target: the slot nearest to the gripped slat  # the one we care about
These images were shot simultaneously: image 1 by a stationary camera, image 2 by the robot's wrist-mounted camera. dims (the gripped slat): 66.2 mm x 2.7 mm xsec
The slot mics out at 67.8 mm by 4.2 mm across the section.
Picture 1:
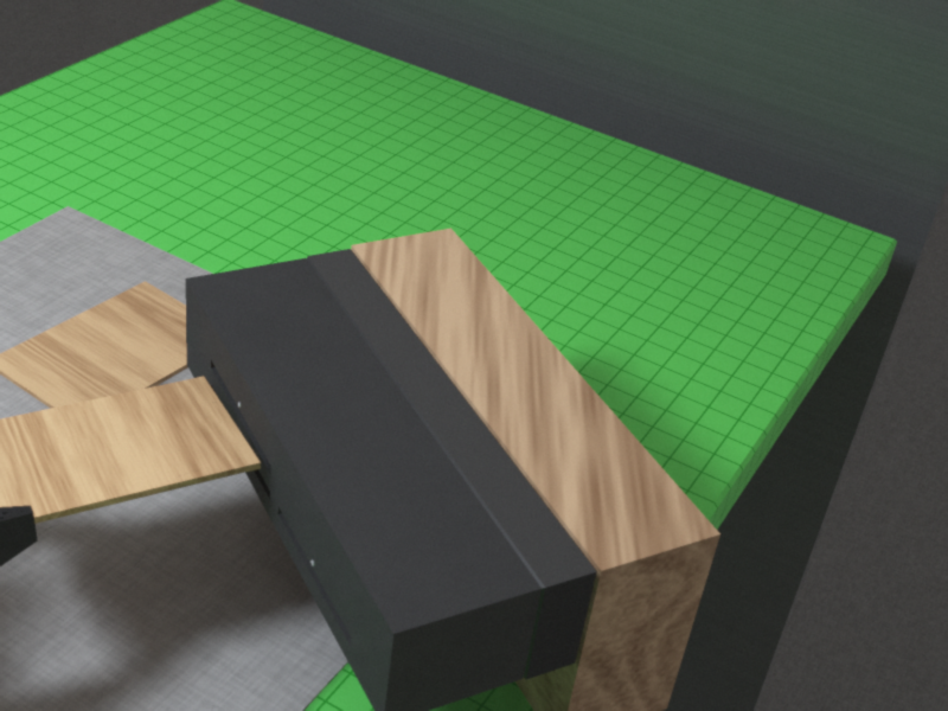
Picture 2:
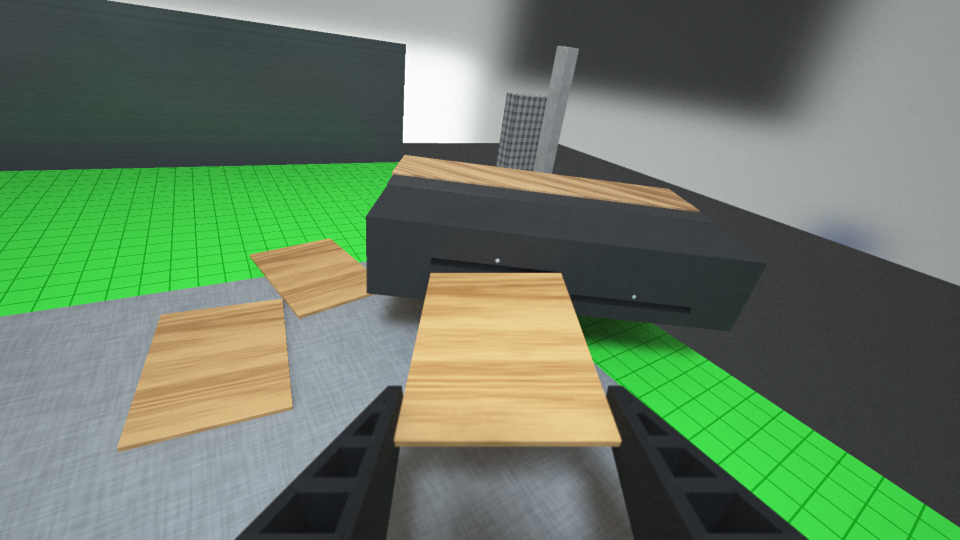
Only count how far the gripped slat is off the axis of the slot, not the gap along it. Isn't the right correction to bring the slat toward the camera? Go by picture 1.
Yes
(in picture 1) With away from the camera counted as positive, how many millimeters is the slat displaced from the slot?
1.2 mm
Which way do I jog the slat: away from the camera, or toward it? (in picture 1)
toward
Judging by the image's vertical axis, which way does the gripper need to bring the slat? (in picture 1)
Up
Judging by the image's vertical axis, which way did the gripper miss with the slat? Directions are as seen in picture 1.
Down
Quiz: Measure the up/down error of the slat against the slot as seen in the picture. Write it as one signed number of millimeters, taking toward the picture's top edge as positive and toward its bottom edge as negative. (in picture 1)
-1.4 mm
